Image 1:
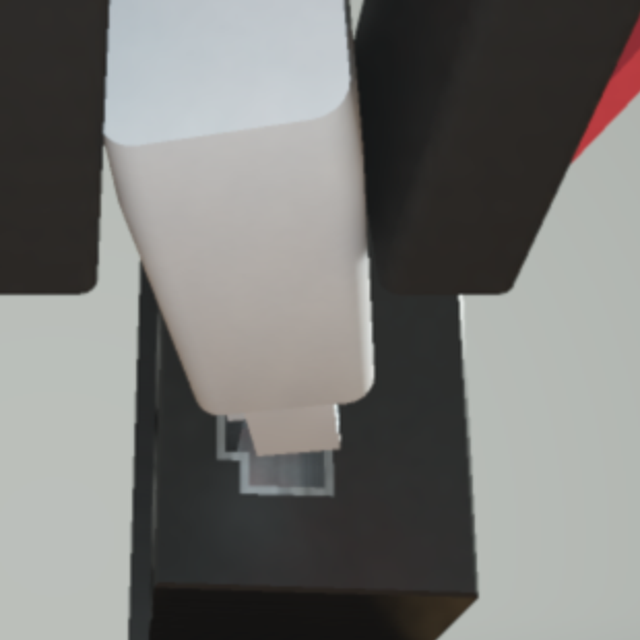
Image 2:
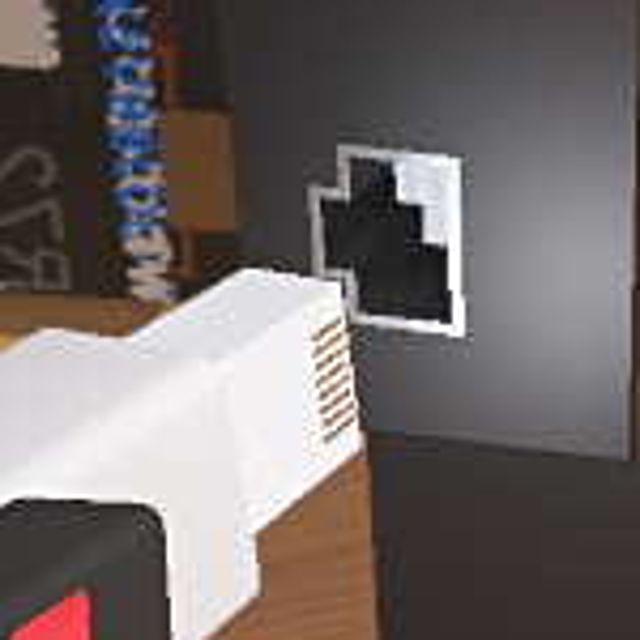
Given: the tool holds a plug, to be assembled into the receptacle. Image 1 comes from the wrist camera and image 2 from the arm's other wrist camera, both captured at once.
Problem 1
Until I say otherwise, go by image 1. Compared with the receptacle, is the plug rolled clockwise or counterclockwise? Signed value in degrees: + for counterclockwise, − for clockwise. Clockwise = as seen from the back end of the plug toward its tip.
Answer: +2.8
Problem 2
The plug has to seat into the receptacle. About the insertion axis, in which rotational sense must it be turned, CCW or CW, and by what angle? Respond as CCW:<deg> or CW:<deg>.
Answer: CW:2.8
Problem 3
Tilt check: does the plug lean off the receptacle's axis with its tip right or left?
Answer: right
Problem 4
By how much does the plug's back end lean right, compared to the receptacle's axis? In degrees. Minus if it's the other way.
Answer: -10.4
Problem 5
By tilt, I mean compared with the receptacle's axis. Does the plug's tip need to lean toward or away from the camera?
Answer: It needs to lean toward the camera.
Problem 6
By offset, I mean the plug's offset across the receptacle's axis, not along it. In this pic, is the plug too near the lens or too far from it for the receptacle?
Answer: Too near
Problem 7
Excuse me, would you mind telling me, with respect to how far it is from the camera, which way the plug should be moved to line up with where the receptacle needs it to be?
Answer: Farther from the camera
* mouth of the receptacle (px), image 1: (286, 427)
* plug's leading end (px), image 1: (294, 387)
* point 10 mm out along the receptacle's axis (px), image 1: (300, 382)
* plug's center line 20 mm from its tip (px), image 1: (272, 275)
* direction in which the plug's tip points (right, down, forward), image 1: [0.25, 0.27, 0.93]
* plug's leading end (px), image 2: (307, 357)
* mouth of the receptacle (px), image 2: (401, 241)
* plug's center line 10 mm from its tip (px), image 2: (209, 425)
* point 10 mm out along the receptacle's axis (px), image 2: (349, 293)
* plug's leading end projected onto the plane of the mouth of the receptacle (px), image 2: (388, 274)
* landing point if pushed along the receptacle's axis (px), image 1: (274, 453)
